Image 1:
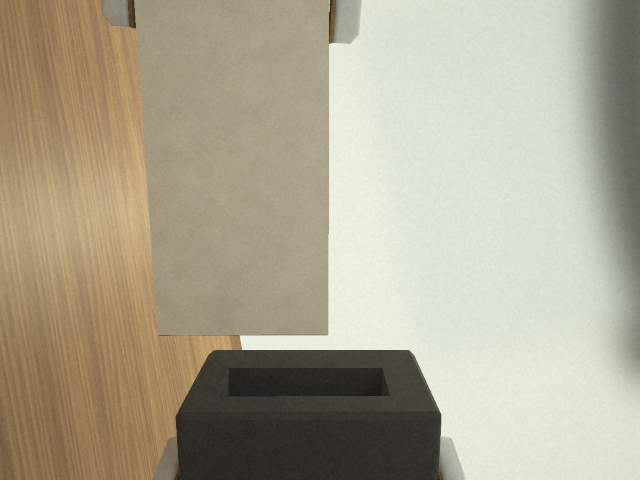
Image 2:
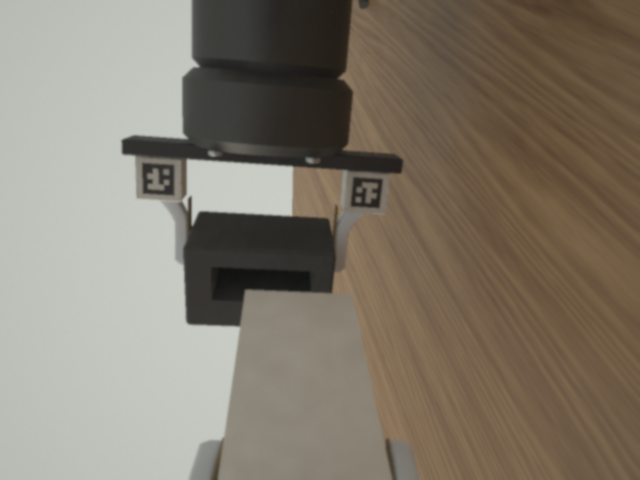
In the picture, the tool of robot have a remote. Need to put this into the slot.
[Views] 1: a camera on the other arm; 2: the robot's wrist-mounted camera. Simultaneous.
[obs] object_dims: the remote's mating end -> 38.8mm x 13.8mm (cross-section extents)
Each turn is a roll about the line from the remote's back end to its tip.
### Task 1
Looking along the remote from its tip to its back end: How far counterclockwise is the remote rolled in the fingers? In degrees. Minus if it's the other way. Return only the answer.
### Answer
4
